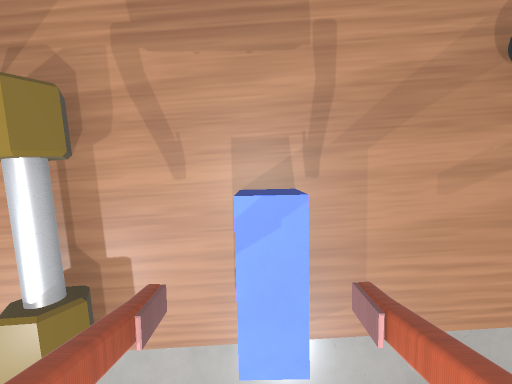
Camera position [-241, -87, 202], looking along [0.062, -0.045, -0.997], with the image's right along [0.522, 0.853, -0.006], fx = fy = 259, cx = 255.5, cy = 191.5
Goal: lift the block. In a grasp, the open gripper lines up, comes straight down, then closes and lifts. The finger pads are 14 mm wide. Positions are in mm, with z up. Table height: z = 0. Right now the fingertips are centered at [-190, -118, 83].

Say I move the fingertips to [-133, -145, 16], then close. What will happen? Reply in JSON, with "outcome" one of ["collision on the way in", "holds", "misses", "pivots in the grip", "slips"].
{"outcome": "holds"}

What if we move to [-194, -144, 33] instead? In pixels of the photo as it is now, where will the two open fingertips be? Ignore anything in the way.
[156, 276] and [287, 274]

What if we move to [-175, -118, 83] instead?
[183, 323] and [366, 321]

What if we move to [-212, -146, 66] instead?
[111, 276] and [274, 274]

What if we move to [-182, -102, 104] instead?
[191, 321] and [415, 319]
